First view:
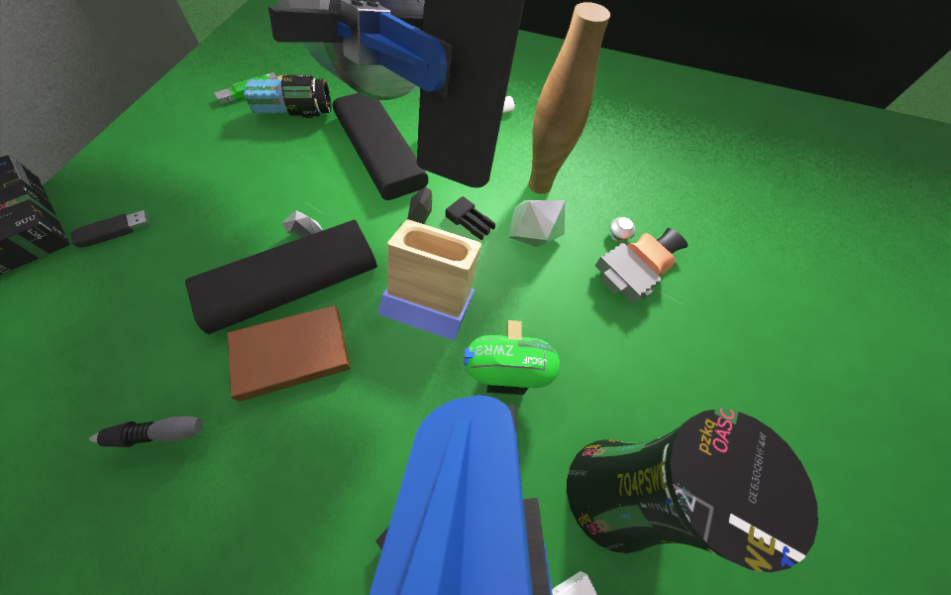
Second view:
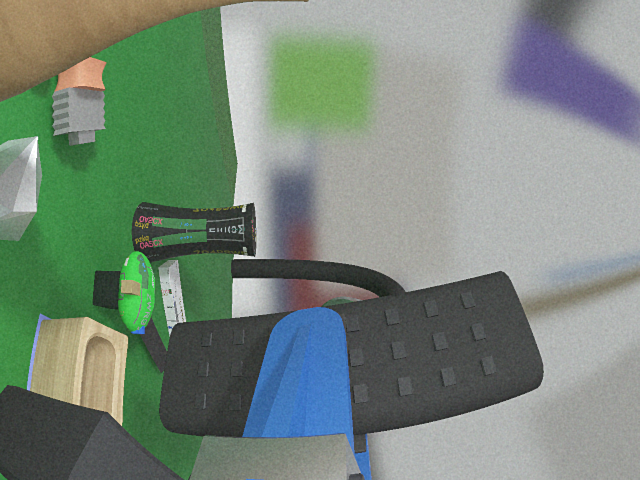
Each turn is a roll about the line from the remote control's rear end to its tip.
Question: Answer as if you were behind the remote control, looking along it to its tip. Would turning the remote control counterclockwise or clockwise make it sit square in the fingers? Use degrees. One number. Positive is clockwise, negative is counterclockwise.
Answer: 26
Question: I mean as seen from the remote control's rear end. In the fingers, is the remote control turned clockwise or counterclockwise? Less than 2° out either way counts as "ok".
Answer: counterclockwise
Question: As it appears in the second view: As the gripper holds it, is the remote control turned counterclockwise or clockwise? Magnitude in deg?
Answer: 26° counterclockwise
